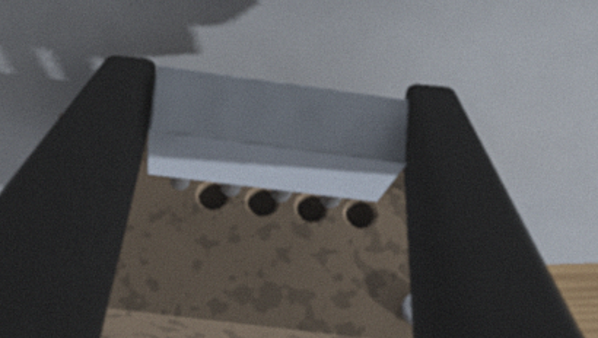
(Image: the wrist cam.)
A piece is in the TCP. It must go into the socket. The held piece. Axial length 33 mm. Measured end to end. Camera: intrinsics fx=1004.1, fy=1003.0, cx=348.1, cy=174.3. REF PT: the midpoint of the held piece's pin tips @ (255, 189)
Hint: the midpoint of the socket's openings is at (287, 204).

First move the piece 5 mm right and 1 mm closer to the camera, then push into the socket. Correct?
No. Swing the piece's tail end 5 deg left and 7 deg farther from the camera, pivoting on its leading end. Turn it 2 deg clockwise, as seen from its tail end. Then make that move, and slide it straight in.
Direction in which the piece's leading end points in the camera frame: [-0.19, 0.30, 0.93]
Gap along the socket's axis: 3 mm
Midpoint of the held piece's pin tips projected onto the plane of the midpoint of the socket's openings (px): (255, 198)
